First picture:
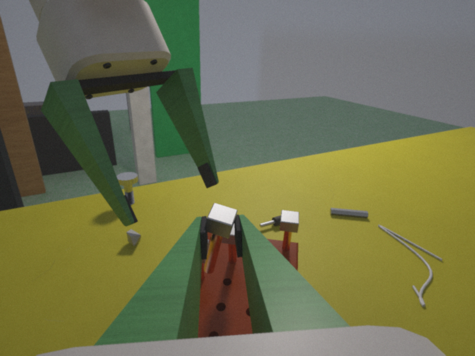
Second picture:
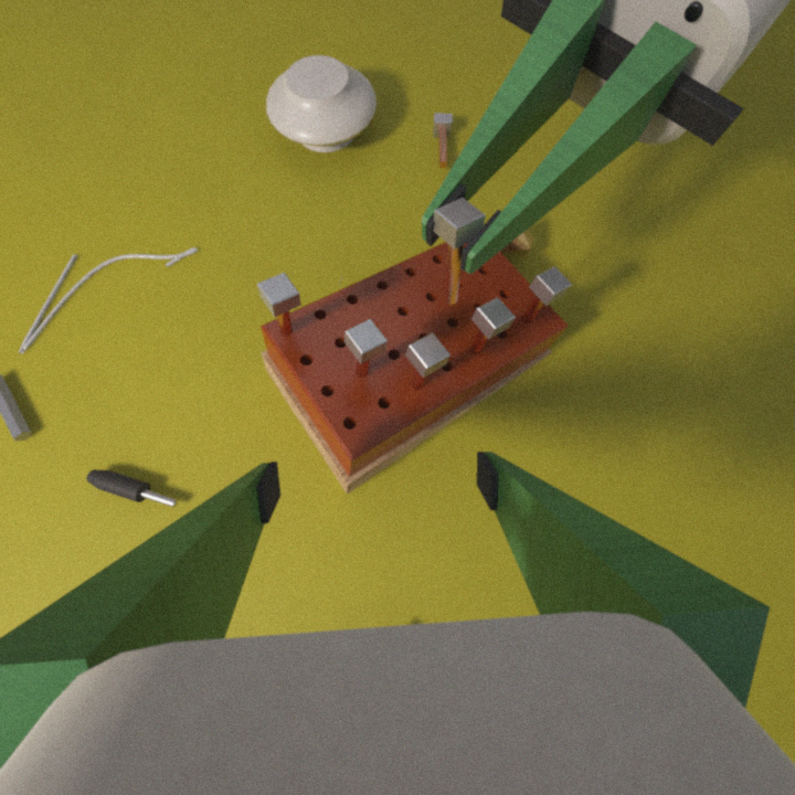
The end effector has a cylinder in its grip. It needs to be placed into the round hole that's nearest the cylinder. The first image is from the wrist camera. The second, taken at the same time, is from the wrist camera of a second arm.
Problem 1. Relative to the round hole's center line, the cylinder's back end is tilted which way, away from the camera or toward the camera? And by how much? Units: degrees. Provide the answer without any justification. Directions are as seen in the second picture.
4 degrees away
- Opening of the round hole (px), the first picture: (220, 306)
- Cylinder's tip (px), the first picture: (208, 269)
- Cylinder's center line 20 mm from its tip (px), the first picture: (215, 242)
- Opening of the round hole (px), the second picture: (424, 338)
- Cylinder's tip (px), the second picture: (451, 299)
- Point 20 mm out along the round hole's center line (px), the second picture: (433, 313)
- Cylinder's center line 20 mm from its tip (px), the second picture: (455, 258)
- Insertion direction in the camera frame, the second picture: [-0.15, 0.40, 0.90]
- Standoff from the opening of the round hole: 3.41 cm
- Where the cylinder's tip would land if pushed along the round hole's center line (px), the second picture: (433, 344)
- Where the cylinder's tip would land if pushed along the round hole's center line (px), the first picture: (212, 307)

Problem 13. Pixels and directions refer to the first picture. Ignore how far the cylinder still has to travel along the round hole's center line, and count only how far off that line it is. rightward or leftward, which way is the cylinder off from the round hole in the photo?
leftward

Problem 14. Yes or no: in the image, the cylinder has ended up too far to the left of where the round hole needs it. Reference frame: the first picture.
Yes
